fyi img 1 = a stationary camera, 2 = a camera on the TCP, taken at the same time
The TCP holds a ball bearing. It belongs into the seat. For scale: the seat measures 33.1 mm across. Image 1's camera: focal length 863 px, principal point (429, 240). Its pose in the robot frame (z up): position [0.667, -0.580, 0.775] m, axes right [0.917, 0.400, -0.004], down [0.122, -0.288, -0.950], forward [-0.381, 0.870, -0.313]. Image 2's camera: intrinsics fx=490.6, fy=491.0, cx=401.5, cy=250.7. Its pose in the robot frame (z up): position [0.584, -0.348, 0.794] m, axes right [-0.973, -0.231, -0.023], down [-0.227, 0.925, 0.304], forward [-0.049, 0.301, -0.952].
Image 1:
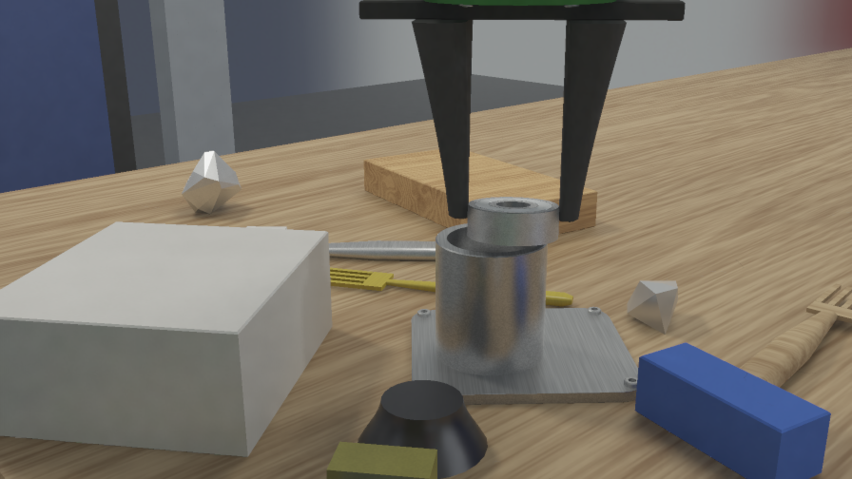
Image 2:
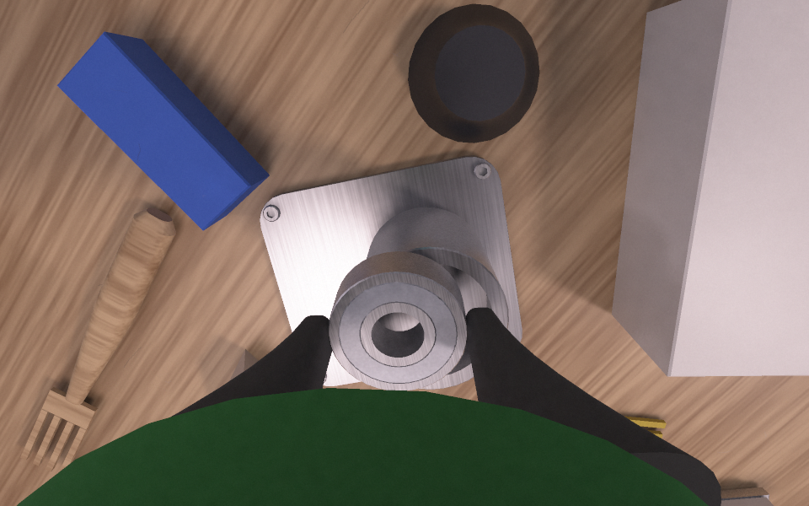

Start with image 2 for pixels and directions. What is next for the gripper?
Swing the ball bearing's tail end 6 degrees nearer to the camera, pivoting on its leading end. Shift the ball bearing 8.0 mm to the right and 4.7 mm further from the camera. Then slide it straight in.
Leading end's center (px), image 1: (512, 236)
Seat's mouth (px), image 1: (491, 238)
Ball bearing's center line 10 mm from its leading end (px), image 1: (513, 208)
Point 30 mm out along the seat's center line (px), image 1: (492, 158)
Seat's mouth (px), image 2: (430, 322)
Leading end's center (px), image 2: (399, 310)
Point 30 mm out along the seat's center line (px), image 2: (434, 387)
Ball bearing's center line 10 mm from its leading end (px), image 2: (397, 331)
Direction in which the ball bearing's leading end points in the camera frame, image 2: [0.02, -0.40, 0.92]
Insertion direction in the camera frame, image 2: [0.02, -0.30, 0.95]
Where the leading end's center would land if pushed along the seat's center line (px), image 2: (399, 305)
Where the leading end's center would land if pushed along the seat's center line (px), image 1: (512, 243)
